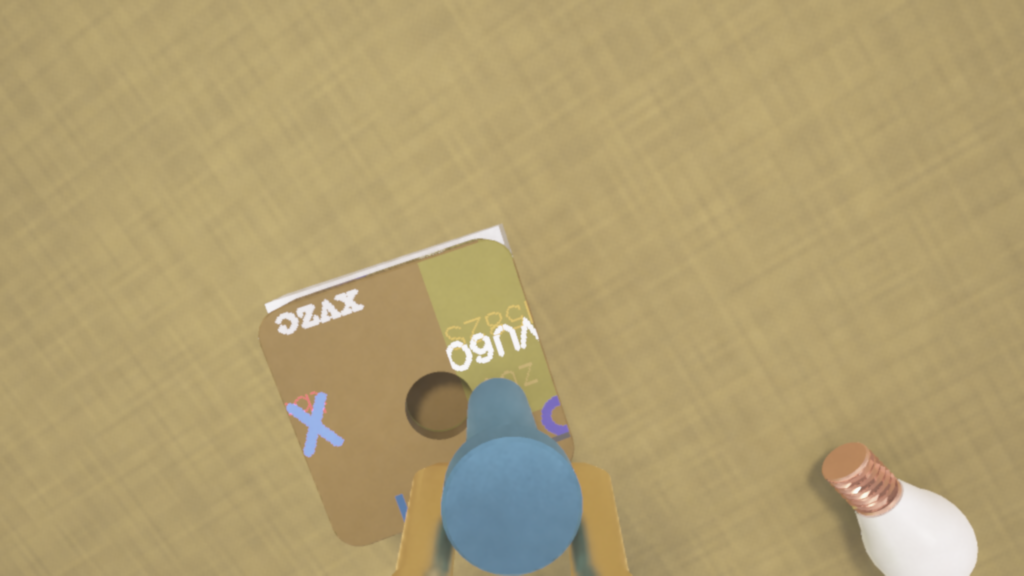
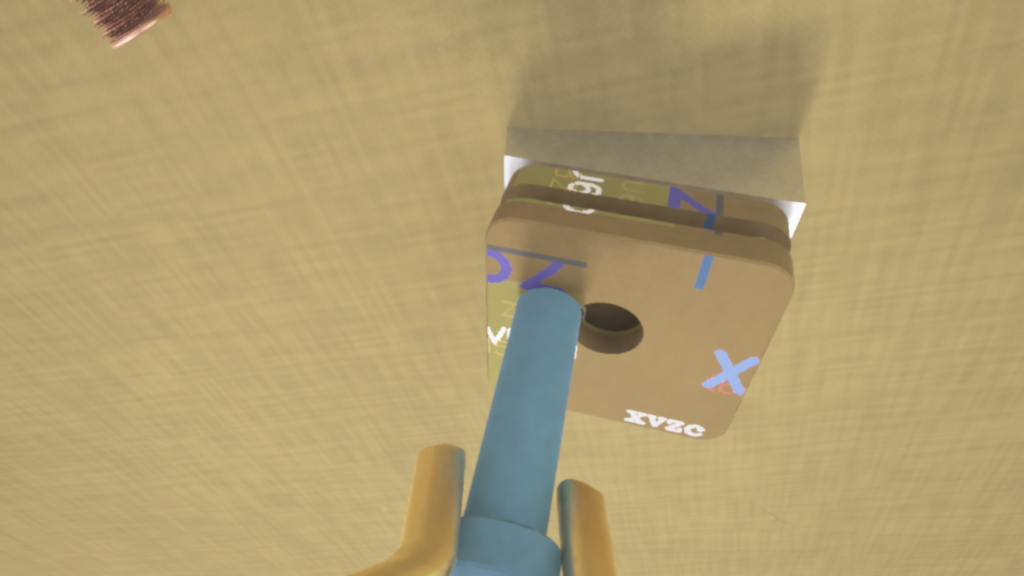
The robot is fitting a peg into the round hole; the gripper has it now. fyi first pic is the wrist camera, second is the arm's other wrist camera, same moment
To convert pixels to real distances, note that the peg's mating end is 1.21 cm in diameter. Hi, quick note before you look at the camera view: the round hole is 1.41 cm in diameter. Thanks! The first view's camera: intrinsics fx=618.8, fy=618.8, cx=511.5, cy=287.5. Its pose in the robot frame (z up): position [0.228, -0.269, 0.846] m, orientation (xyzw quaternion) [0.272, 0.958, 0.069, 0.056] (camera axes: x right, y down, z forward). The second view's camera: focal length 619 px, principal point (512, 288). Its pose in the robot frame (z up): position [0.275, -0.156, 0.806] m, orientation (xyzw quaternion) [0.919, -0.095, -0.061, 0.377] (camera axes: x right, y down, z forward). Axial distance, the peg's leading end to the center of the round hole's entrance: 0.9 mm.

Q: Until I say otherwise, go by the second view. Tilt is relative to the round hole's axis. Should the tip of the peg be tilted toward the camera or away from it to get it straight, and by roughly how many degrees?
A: Away from the camera, 3.2°

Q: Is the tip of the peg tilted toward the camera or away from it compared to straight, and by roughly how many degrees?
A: Toward the camera, 3.2°

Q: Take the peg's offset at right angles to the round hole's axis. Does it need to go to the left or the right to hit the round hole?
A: right

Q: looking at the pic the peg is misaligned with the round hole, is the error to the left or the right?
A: to the left

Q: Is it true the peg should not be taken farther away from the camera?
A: No

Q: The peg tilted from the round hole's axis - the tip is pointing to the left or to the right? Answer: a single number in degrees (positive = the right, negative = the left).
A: -3.7

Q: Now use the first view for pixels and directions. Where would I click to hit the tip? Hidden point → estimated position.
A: (497, 406)

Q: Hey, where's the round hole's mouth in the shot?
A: (440, 405)

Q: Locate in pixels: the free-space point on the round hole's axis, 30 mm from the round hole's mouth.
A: (444, 461)

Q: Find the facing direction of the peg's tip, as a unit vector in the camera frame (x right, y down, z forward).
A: [-0.06, -0.06, 1.00]

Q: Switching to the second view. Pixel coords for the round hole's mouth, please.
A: (605, 329)

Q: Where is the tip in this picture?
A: (549, 306)

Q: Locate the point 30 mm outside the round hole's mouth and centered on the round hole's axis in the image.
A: (576, 470)

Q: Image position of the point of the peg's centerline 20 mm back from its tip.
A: (530, 398)

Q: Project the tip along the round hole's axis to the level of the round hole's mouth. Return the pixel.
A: (550, 303)

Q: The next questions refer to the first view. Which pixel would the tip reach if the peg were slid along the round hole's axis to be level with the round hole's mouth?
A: (497, 405)

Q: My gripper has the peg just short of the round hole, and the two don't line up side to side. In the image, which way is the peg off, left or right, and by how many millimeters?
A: Right, 11.2 mm

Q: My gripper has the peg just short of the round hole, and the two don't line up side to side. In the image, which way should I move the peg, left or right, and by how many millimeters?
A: Left, 11.2 mm
